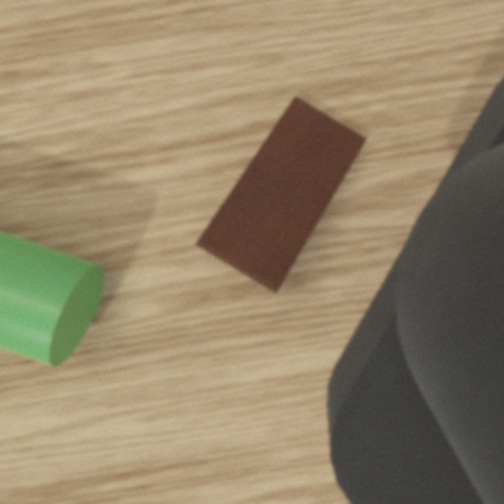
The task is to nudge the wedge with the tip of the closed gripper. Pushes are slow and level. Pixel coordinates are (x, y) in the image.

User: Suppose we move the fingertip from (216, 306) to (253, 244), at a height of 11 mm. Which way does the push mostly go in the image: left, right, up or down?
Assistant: up

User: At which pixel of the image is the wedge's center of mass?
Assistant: (274, 208)

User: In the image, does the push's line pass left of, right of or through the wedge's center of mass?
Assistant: Through it

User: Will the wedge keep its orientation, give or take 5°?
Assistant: Yes
